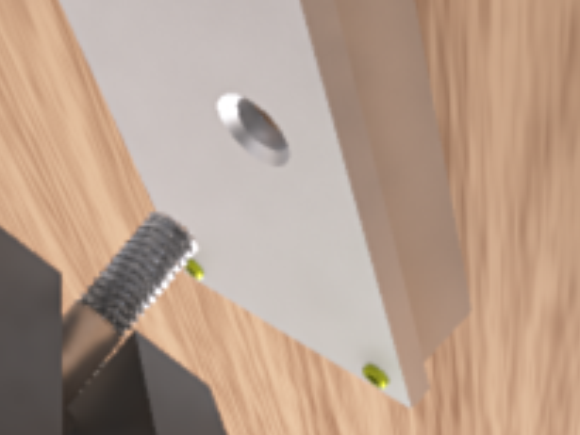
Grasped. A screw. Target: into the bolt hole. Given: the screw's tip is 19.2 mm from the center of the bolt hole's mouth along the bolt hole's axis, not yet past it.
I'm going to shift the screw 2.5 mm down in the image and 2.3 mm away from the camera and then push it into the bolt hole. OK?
Not yet. That move goes the wrong way. Tilt the screw's rear end 7 deg up in the image, pivoting on its tip. Shift the screw 2.5 mm up in the image and 2.3 mm away from the camera. Then slide it straight in.
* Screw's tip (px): (174, 230)
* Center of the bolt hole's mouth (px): (253, 130)
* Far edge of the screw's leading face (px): (166, 237)
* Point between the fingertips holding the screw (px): (62, 342)
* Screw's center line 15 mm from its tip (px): (102, 315)
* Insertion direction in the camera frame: [0.72, -0.64, 0.26]
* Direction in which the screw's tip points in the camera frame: [0.64, -0.72, 0.29]
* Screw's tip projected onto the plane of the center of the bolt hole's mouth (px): (272, 139)
